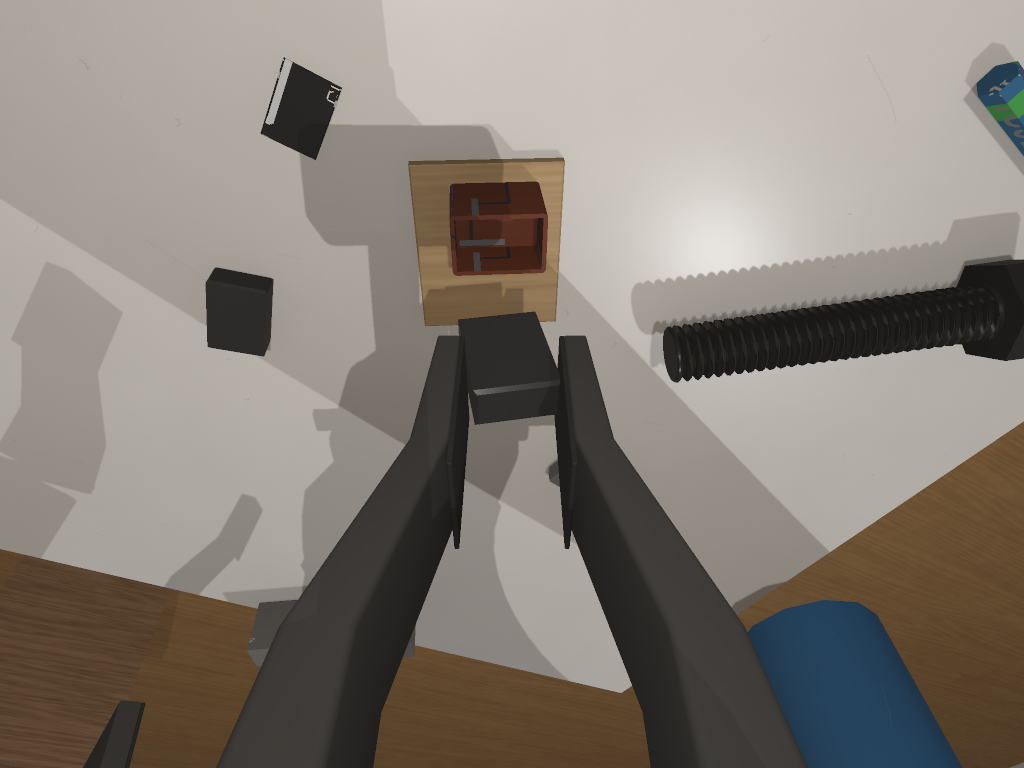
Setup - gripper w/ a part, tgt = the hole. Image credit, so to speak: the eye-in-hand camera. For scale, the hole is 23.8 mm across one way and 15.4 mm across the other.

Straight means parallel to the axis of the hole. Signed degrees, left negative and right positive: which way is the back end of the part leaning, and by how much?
+7°
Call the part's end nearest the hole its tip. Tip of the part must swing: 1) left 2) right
2
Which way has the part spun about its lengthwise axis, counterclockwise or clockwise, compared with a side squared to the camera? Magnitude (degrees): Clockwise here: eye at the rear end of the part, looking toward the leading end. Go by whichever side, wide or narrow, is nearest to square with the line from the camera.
clockwise, 12 degrees
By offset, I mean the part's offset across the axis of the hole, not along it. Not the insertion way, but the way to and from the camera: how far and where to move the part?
3 mm closer to the camera
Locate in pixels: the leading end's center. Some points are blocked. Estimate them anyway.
x=496, y=330
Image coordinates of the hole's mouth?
x=499, y=245
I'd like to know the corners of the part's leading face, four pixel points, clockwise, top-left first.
x=461, y=319, x=531, y=312, x=530, y=340, x=462, y=347
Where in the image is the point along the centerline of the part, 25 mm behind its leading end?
x=517, y=400
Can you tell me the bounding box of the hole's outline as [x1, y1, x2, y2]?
[454, 218, 543, 271]
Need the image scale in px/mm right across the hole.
3.7
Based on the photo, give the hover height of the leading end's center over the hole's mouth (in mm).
36 mm
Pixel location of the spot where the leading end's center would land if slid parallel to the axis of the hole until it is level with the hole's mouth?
x=490, y=256
